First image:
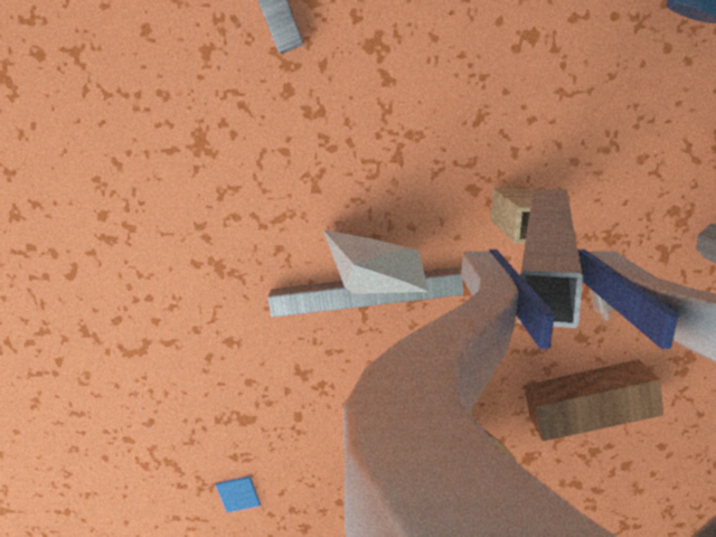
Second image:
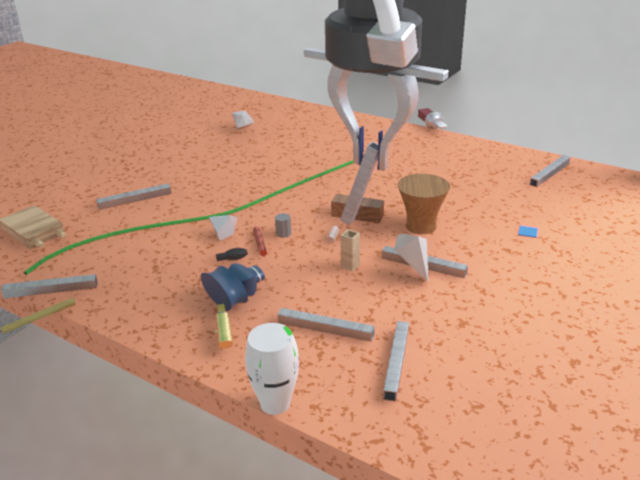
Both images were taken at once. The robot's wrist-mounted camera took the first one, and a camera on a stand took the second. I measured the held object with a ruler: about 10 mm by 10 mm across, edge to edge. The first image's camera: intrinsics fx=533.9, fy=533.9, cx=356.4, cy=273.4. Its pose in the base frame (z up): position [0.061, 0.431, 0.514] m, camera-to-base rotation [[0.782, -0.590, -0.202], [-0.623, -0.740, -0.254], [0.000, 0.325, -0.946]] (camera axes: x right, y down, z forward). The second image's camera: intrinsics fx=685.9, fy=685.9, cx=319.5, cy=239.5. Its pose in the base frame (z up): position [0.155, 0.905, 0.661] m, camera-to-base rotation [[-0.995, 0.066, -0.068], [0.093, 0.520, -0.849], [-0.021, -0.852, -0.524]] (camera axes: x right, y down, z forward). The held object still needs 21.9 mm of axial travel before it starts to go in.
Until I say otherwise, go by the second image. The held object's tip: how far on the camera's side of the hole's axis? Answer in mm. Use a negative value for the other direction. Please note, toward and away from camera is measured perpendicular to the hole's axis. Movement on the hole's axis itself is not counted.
+12.1
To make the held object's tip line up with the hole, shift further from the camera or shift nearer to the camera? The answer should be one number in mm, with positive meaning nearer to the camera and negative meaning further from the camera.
-12.1
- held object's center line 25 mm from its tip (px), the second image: (354, 199)
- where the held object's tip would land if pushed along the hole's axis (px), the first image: (528, 192)
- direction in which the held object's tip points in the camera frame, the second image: [-0.25, 0.72, 0.65]
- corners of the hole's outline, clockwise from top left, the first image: (522, 211), (551, 211), (547, 239), (519, 239)
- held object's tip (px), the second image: (347, 220)
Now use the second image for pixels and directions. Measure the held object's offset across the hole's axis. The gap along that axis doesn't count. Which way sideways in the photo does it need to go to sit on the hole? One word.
right
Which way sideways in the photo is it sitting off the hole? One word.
left
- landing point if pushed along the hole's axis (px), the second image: (347, 240)
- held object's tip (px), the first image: (549, 204)
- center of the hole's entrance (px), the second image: (350, 234)
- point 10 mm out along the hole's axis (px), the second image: (350, 224)
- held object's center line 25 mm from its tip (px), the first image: (549, 222)
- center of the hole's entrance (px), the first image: (535, 225)
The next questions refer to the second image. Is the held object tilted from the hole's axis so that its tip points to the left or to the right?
left
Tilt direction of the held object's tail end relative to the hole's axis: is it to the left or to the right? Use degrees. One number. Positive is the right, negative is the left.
+16
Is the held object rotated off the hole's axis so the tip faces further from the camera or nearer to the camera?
further
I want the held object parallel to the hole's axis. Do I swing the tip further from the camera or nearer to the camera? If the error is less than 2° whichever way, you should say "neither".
nearer
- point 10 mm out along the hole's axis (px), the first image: (544, 232)
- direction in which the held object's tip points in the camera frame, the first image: [0.32, -0.31, 0.89]
